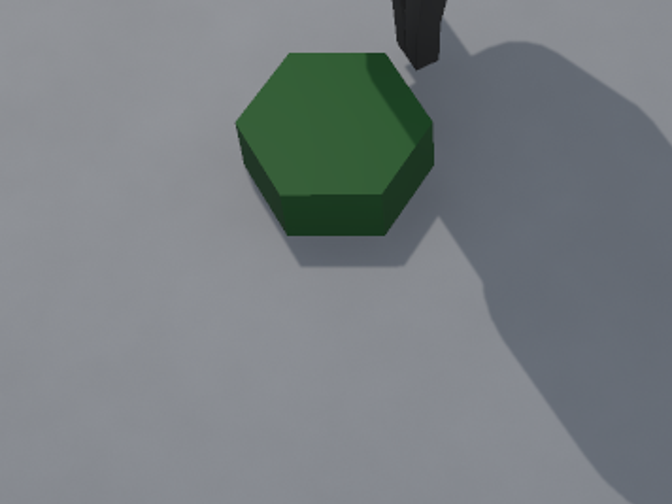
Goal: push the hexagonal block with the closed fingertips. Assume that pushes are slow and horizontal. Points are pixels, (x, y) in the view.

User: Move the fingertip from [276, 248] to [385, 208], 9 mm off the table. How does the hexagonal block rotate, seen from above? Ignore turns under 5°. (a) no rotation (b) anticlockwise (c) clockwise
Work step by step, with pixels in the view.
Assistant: In the view, it goes mostly right.
The center of mass is at [336, 144]. Projected to the push's height, it's at [337, 151].
The push's line passes below the center of mass.
Pushing right, below the center of mass, turns it counterclockwise.
Answer: b
